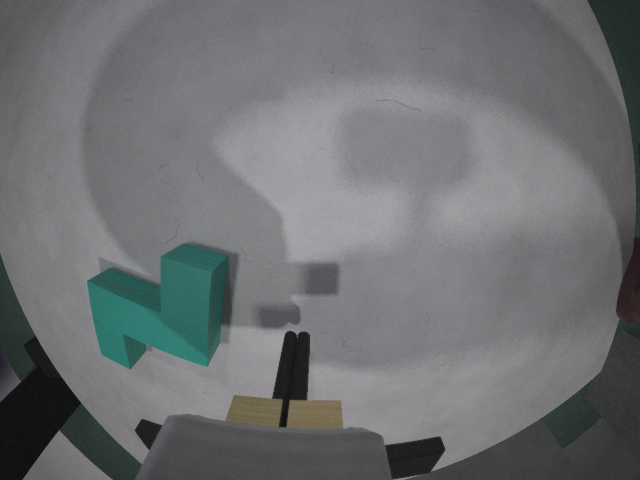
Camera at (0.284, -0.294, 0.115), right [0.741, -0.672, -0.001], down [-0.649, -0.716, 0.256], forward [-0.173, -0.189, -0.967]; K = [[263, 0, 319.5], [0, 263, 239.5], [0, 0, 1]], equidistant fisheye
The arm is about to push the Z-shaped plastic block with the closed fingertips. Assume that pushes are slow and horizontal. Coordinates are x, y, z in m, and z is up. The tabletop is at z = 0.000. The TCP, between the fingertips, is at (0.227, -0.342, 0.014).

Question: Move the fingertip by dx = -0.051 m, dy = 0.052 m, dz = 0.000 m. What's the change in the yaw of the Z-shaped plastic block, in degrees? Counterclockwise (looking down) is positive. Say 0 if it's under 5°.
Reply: 0

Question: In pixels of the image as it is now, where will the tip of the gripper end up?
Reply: (160, 320)

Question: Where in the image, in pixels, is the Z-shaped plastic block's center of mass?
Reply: (150, 314)

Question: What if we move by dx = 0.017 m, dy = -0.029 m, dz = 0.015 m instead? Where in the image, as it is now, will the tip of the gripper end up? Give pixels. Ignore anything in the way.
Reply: (368, 374)

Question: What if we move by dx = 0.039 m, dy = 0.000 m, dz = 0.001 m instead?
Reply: (364, 290)
